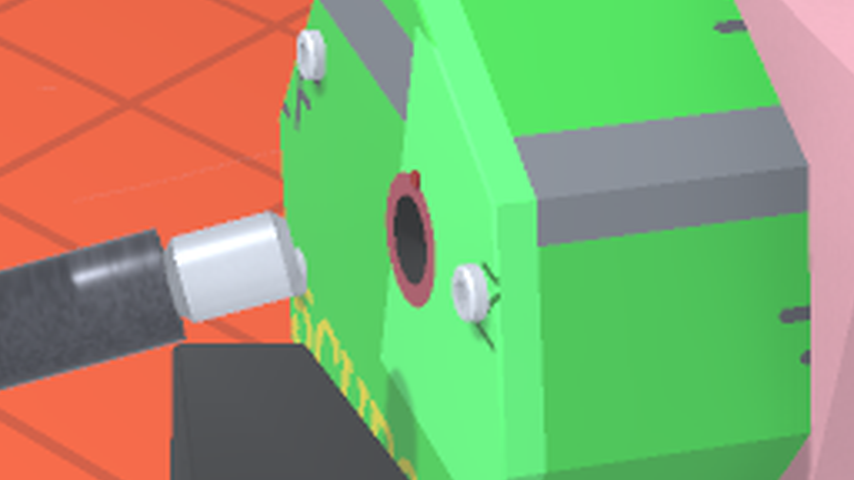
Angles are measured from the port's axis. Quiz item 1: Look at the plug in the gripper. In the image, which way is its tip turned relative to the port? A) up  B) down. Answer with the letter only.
A
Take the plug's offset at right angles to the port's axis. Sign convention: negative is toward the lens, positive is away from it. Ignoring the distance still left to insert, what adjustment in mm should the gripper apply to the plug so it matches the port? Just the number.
-2.0
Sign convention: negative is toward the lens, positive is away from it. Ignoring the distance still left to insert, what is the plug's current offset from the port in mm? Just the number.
2.0
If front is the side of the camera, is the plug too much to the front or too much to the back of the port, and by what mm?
Too much to the back, 2.0 mm.
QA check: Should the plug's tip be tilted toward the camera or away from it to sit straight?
The tip should be tilted 17° away from the camera.
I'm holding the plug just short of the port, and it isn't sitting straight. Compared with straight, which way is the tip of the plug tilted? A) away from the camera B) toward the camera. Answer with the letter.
B
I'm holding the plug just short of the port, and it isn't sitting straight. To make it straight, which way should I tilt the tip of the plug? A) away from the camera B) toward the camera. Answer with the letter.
A
